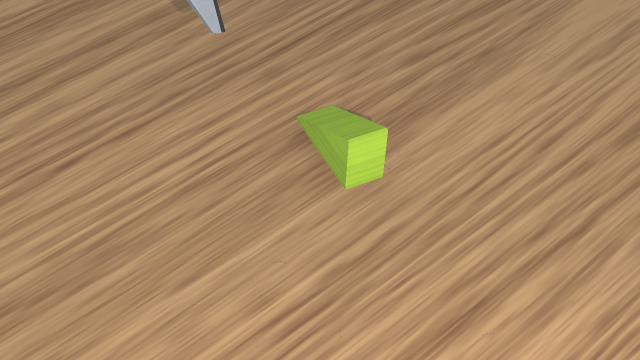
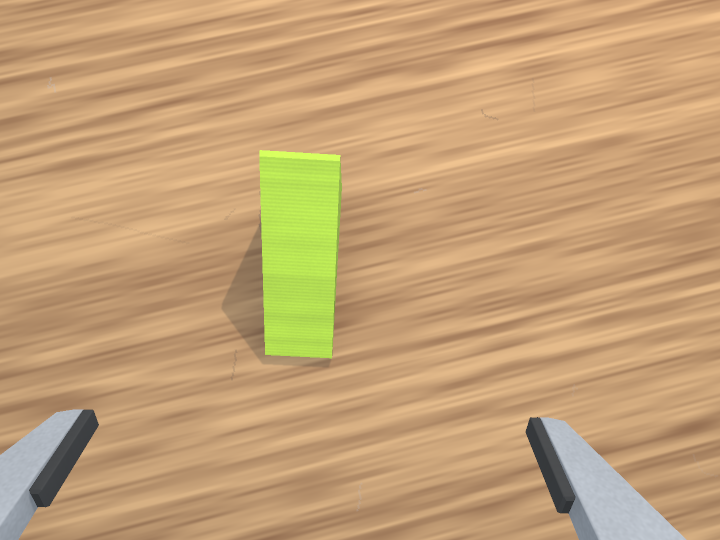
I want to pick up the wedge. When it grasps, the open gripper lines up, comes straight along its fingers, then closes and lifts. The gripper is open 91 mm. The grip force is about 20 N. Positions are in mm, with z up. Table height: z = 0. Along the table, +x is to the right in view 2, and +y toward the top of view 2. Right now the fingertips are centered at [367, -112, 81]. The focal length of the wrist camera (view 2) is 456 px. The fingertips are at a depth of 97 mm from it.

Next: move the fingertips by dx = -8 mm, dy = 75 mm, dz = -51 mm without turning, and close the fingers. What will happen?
It's held firmly, and lifts cleanly.

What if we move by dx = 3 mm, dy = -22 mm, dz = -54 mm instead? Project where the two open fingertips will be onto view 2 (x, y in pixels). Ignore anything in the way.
[193, 448] and [472, 452]
